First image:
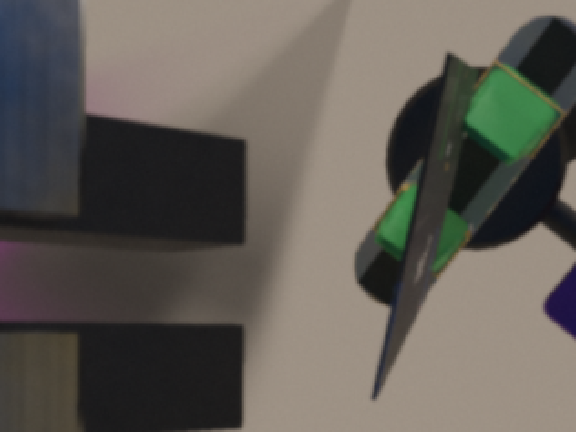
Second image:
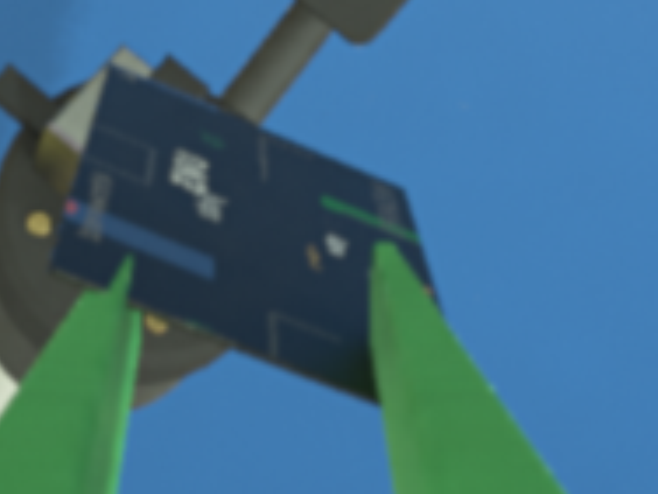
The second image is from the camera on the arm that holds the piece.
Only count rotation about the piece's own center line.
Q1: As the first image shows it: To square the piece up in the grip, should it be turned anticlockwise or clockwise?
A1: Clockwise
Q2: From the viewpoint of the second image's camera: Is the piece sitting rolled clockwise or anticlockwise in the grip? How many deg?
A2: Clockwise, 24.5 degrees
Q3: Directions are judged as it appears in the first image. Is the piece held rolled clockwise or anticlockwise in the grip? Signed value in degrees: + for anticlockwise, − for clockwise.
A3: +24.5
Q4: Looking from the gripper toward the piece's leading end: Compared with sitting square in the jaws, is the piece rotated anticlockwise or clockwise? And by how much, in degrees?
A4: Clockwise, 24.5 degrees
